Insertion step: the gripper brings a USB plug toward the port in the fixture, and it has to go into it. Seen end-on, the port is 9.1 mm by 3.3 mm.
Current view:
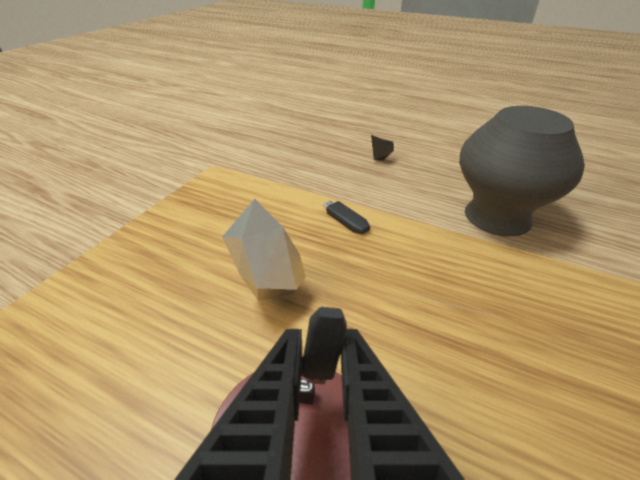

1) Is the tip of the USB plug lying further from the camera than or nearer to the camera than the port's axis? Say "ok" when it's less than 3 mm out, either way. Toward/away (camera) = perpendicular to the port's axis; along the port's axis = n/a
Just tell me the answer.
nearer

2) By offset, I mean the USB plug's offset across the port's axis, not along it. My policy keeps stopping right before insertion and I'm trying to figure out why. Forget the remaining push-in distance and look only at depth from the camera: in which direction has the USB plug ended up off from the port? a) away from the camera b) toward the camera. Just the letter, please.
b

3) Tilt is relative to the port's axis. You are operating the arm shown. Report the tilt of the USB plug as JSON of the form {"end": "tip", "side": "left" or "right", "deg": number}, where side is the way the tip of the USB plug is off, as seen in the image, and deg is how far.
{"end": "tip", "side": "left", "deg": 8}

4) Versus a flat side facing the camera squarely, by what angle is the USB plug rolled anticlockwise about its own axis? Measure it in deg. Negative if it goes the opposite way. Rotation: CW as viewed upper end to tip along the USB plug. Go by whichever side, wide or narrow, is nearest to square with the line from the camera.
10

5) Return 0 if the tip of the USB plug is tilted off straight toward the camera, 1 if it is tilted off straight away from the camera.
0

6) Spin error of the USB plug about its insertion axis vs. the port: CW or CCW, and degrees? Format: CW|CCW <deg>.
CCW 9

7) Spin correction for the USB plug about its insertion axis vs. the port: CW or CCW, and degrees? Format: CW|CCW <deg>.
CW 9

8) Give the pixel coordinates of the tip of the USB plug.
(315, 381)

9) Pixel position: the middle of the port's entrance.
(300, 385)

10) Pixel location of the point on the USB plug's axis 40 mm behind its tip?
(329, 317)

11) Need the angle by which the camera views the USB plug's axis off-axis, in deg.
33 deg

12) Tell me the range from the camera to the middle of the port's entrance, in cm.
17.3 cm

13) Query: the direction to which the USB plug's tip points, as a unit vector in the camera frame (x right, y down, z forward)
[-0.13, 0.78, 0.61]

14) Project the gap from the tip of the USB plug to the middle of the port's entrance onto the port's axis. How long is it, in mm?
8.8 mm

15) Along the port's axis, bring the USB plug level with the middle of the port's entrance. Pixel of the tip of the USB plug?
(316, 392)

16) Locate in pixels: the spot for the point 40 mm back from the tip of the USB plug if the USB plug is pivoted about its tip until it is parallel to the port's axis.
(313, 322)

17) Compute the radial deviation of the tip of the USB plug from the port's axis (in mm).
7.7 mm
